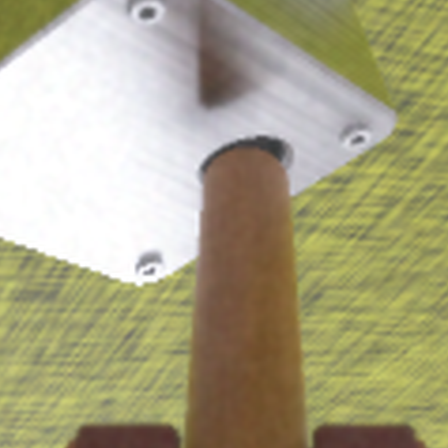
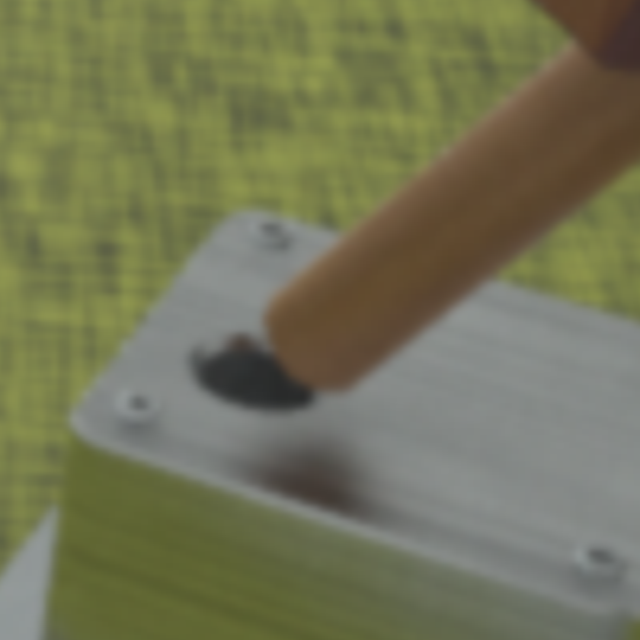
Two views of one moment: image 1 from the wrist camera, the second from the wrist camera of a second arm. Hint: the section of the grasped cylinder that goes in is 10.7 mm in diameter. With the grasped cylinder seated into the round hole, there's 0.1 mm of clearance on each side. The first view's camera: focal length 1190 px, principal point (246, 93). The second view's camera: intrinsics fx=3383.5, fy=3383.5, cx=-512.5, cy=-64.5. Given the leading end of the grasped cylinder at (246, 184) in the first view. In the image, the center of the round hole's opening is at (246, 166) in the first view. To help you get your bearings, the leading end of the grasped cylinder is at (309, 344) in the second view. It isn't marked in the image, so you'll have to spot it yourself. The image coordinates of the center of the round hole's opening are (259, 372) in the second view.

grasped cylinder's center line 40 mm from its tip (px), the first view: (246, 382)
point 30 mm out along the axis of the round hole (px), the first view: (308, 380)
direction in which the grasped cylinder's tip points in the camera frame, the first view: [0.00, -0.38, 0.92]
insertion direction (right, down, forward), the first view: [-0.24, -0.78, 0.58]
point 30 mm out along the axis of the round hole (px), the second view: (307, 81)
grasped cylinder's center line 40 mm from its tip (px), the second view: (599, 108)
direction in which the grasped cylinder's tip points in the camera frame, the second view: [-0.41, 0.56, 0.72]
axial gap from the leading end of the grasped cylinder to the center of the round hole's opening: 5.5 mm
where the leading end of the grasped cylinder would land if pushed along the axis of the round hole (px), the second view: (300, 397)
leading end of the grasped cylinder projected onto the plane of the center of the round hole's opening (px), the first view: (235, 148)
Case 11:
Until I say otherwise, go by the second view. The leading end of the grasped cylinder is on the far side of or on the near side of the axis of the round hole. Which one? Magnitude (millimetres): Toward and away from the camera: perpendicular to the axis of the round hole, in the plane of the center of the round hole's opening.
near side, 2.8 mm
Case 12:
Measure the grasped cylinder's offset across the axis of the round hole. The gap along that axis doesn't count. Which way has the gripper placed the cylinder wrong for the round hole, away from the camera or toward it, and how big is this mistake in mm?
Toward the camera, 2.8 mm.
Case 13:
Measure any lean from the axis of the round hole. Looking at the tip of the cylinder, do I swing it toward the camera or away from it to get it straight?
Toward
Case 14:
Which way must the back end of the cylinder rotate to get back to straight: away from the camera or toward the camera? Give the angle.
Away from the camera, 18°
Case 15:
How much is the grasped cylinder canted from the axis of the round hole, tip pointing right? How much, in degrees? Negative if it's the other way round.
-28
